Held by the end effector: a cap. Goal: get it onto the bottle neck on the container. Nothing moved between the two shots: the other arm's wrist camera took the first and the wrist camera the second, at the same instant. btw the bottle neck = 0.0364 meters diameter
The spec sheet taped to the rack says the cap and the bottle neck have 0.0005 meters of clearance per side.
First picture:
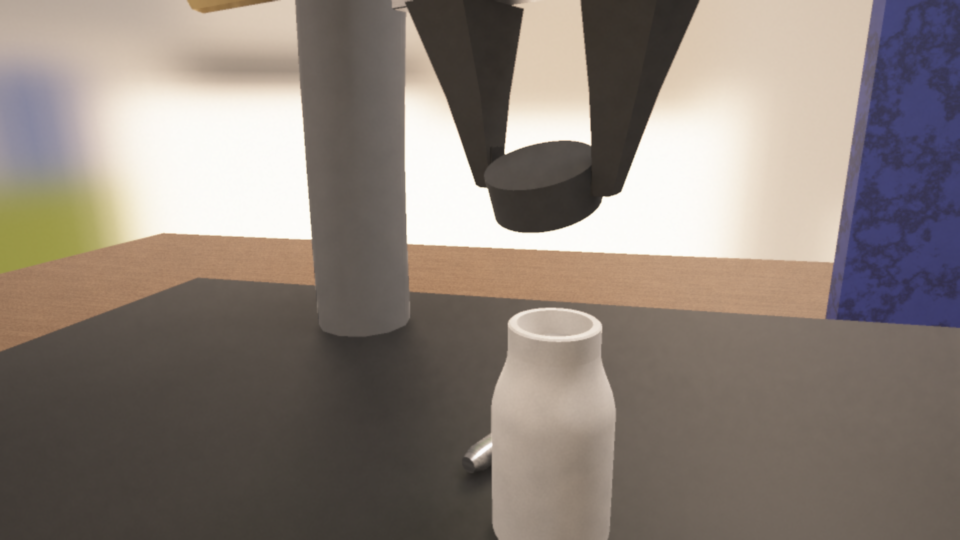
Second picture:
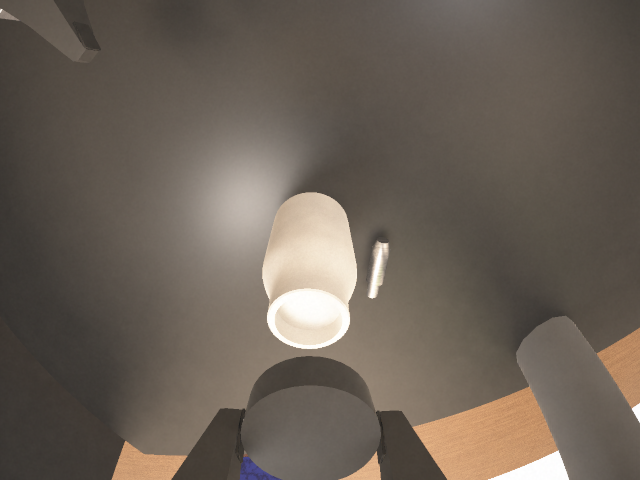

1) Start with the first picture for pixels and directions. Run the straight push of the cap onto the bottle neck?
No. Swing the cap's tail end 11 deg to the right and 19 deg away from the viewer, pivoting on its leading end. Move the cap 3.4 mm to the right and 3.3 mm away from the viewer. Then push it straight on.
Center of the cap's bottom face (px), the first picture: x=547, y=205
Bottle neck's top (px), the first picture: x=554, y=322
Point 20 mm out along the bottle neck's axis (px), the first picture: x=555, y=273
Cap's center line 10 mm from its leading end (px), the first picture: x=542, y=180
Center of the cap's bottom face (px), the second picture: x=310, y=407
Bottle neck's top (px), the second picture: x=308, y=322
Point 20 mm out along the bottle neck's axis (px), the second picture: x=307, y=356
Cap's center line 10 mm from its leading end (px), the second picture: x=310, y=426
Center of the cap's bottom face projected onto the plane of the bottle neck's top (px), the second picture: x=311, y=314
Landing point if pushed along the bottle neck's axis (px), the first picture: x=545, y=325
